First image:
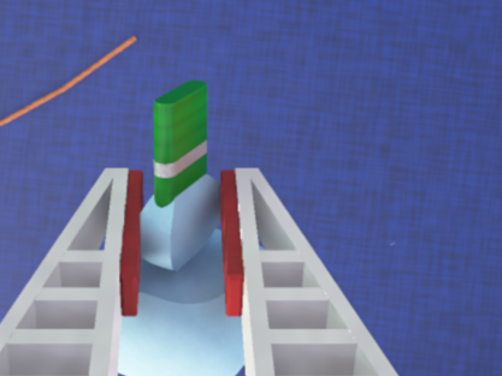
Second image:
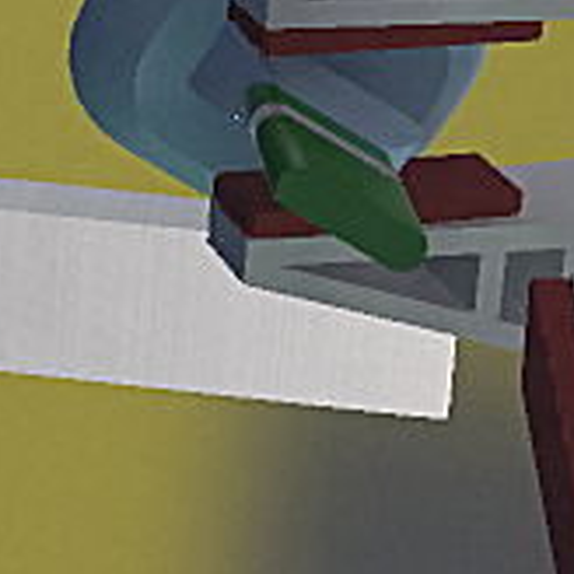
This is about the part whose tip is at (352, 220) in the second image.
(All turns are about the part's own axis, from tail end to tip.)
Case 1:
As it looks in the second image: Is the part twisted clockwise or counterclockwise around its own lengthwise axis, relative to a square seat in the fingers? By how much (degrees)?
Clockwise, 30°
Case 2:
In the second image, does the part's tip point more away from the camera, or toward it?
Toward
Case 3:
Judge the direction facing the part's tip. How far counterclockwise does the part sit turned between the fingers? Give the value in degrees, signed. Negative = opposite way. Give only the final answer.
-30
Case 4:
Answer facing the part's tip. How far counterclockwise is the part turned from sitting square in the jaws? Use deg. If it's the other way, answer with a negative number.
-30
